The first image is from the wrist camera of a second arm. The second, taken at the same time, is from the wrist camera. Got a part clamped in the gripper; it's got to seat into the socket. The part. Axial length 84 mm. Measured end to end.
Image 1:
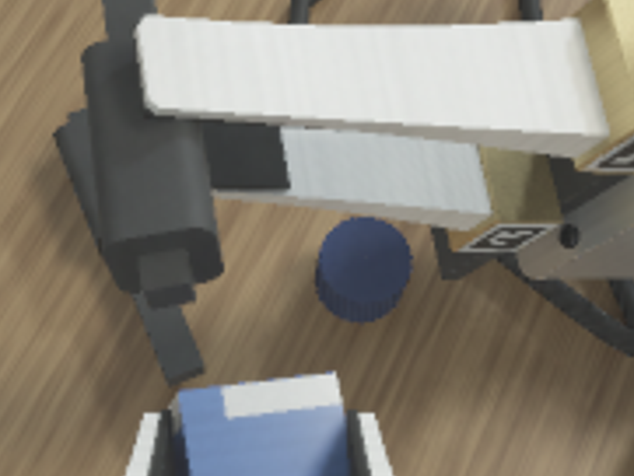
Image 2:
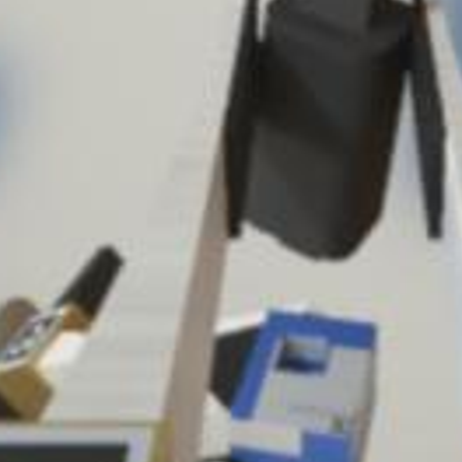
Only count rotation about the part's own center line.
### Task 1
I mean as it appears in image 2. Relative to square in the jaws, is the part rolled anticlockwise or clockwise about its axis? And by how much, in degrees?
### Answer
Clockwise, 27°
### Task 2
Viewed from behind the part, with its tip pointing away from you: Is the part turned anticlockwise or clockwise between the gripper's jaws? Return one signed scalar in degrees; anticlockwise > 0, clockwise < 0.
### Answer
-27
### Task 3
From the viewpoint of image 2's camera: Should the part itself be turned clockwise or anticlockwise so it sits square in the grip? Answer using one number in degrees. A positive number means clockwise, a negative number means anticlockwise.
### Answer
-27
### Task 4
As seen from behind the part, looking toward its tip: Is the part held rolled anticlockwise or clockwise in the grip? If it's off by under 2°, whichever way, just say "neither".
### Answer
Clockwise
